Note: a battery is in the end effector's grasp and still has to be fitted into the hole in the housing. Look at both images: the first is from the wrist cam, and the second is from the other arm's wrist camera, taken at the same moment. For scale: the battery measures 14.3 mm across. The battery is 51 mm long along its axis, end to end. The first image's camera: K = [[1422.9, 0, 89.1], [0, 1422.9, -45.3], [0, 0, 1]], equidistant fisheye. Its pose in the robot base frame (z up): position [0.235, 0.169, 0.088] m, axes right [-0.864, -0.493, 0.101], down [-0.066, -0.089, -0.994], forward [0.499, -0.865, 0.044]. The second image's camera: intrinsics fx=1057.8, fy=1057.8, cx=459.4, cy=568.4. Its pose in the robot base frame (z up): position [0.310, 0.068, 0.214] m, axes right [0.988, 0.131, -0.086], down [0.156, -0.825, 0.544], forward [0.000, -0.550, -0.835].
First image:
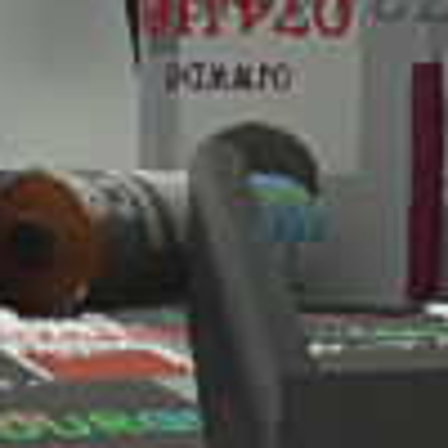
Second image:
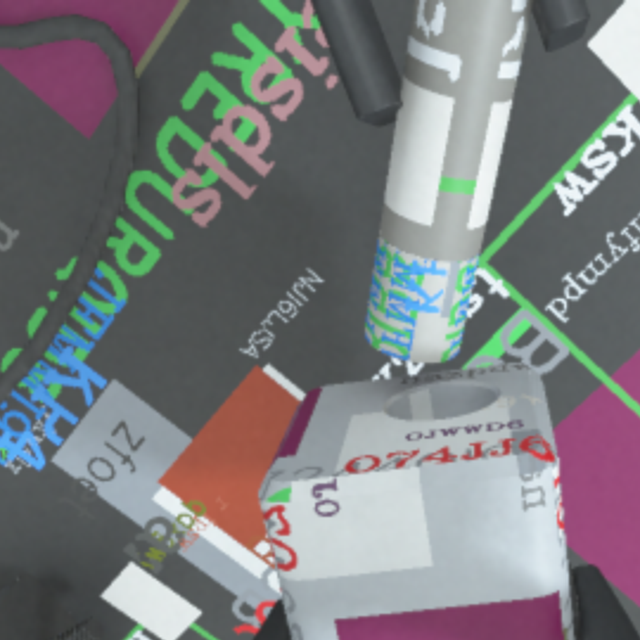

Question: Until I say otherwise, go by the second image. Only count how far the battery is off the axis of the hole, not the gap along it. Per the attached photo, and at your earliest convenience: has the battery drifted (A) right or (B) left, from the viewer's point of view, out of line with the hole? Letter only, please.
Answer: B
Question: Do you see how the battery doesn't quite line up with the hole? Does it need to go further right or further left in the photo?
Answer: It needs to go further right.
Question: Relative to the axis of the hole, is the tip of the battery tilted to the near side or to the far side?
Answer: far side
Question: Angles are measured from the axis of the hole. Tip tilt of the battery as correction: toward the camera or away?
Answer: As correction, the tip should be tilted 12° toward the camera.
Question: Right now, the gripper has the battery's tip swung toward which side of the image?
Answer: Left
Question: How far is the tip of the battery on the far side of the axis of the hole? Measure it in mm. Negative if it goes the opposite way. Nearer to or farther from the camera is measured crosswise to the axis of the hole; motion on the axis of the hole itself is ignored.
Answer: 4.1
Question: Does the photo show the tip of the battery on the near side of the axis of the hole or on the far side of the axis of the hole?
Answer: far side
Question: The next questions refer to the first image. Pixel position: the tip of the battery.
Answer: (272, 234)
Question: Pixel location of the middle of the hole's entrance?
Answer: (253, 190)
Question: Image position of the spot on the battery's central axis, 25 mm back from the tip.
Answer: (170, 239)
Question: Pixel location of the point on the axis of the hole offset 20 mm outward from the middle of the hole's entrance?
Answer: (228, 222)
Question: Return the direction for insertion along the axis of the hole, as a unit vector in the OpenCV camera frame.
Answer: [0.25, -0.02, 0.97]
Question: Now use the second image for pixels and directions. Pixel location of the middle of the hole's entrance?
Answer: (441, 399)
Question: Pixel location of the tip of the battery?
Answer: (411, 342)
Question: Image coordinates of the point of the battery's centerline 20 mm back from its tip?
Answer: (435, 210)
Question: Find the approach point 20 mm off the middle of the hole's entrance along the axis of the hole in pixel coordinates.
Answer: (422, 263)
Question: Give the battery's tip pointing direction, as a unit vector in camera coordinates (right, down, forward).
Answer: [-0.19, 0.78, 0.60]
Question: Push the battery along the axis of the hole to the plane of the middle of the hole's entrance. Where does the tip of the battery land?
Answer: (419, 394)
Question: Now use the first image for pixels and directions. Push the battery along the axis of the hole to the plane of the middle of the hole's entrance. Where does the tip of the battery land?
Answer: (280, 220)
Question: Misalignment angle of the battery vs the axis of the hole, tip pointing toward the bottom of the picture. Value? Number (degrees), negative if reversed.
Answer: 10
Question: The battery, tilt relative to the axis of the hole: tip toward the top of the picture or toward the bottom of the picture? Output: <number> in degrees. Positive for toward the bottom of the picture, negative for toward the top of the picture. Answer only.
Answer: 10
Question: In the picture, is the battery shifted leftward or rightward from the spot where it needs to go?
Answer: It's shifted rightward.
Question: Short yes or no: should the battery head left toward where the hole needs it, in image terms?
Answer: Yes
